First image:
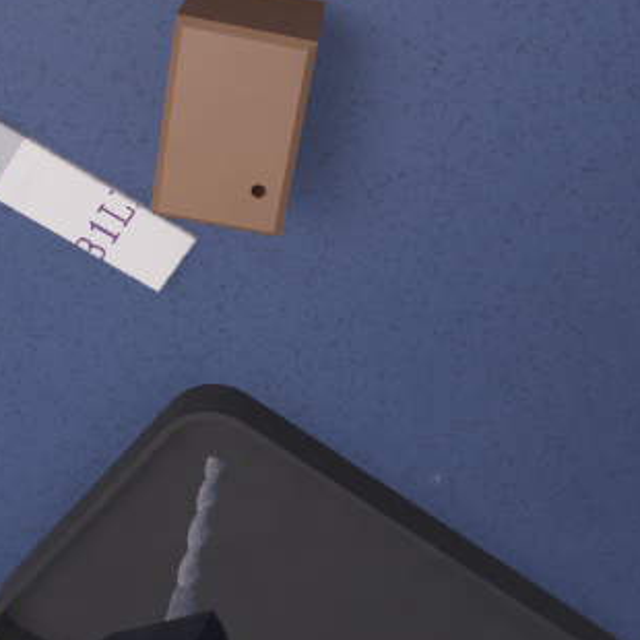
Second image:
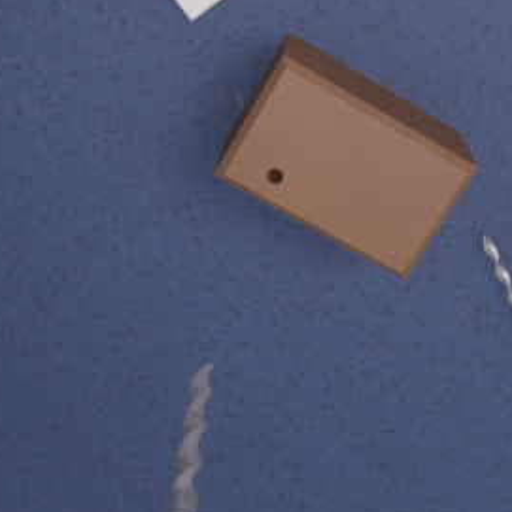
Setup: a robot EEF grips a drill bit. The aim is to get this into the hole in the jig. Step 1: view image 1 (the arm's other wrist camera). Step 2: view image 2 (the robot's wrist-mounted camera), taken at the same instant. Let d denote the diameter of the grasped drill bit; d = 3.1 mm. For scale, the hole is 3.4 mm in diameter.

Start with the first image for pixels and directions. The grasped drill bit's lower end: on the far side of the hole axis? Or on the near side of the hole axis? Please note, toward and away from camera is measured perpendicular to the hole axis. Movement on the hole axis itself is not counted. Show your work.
The first image: leading end at (216, 462), hole at (258, 191)
The second image: leading end at (203, 371), hole at (274, 176)
Let g be the gap along the axis, d the offset away from the first image's camera, and s the offset to the right in the first image
s ≈ 3.3 mm
In the first image it looks 44.1 mm out along the axis: 0.45 g + 0.89 d - 0.01 s = 44.1
In the second image it looks 27.4 mm out along the axis: 0.3 g - 0.39 d + 0.87 s = 27.4
Solving: g = 88.2 mm, d = 5.0 mm
Final answer: Far side
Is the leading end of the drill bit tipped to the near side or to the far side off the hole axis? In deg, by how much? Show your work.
If it were straight, the drill bit would be seen about 41° from end-on
It's seen about 39° from end-on
Its tail end leans 41 - 39 = 2° to the near side, so its leading end points to the far side
Final answer: Far side, 2°
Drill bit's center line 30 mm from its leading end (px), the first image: (182, 601)
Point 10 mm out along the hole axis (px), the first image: (253, 211)
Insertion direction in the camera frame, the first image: [-0.02, -0.43, 0.90]
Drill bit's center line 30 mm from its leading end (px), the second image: (182, 506)
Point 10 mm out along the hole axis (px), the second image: (272, 190)
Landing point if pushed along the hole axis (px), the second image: (248, 177)
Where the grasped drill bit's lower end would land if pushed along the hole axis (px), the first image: (268, 212)
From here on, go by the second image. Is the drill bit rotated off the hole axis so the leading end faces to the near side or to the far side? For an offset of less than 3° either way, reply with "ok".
ok
